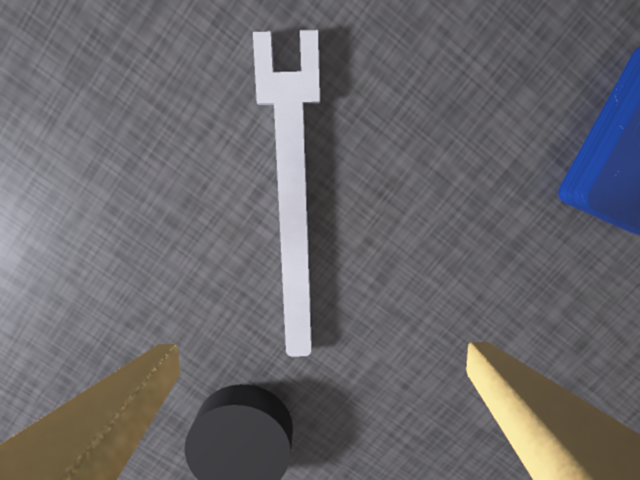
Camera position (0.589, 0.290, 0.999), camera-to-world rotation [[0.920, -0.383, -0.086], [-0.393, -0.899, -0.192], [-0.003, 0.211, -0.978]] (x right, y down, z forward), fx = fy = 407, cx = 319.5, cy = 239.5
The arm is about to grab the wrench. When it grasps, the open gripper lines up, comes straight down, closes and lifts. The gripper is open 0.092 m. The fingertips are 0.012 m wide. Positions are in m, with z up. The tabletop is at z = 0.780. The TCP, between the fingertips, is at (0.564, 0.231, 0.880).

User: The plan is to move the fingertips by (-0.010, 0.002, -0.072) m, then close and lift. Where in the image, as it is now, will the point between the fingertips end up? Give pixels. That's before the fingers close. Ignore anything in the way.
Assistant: (301, 289)

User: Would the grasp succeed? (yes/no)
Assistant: no
